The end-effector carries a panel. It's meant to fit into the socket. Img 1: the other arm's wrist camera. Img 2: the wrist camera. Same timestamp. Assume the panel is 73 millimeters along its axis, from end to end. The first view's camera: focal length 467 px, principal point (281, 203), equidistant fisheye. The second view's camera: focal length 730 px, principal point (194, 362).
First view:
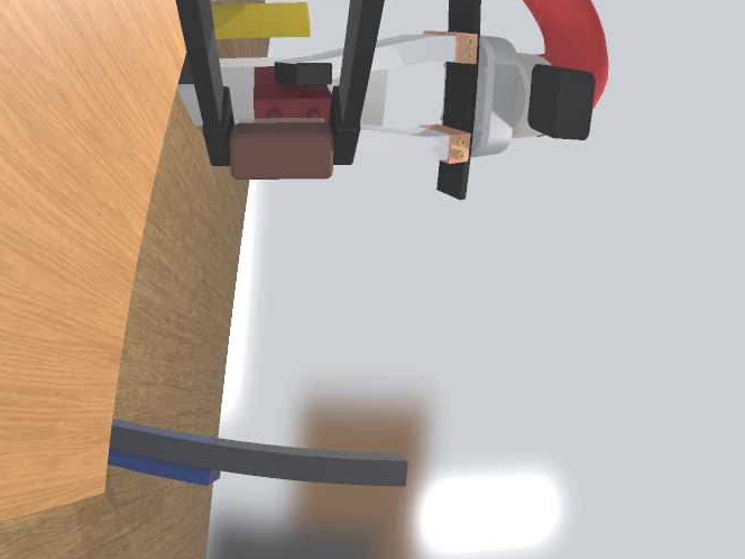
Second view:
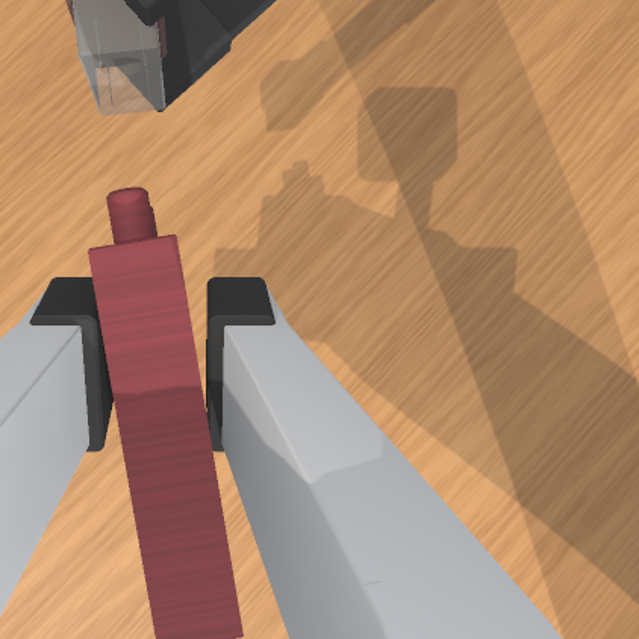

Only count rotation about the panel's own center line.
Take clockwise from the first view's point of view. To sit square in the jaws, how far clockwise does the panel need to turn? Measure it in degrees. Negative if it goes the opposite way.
0
